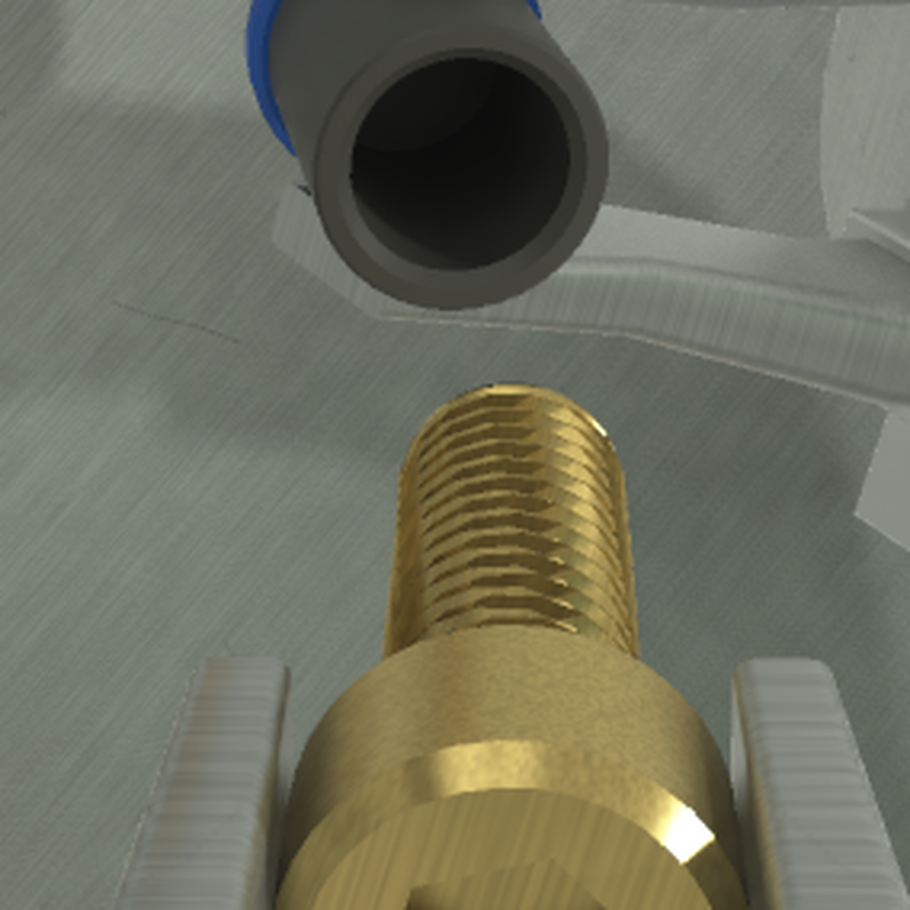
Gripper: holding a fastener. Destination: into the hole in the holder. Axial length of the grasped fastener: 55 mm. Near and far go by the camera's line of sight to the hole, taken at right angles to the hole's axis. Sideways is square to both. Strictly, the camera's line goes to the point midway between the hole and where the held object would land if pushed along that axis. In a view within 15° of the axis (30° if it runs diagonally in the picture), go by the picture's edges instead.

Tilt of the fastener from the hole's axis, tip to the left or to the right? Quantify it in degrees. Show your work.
Tip at (511, 481)
30 mm back along its center line: (511, 709)
If it were straight, that would be at (611, 703)
The difference has a component of 91.8 px to the left
At about 16.9 px/mm, that's 91.8 / 16.9 = 5.4 mm
Its back end leans asin(5.4 / 30) = 10° that way, so its tip points to the right
Final answer: 10° right

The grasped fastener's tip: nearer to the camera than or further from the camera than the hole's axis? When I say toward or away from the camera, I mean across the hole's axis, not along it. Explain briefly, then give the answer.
Tip at (511, 481), hole at (463, 170)
Gap along the axis ≈ 19.3 mm
Pushed straight in, it lands at (462, 371)
Its miss has a component of 179.5 px further from the camera
Scale that way ≈ 12.08 px/mm
Offset = 179.5 / 12.08 = 14.9 mm
Final answer: further

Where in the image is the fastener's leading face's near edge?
(469, 394)

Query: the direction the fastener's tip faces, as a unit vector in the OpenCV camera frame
[0.01, -0.22, 0.98]
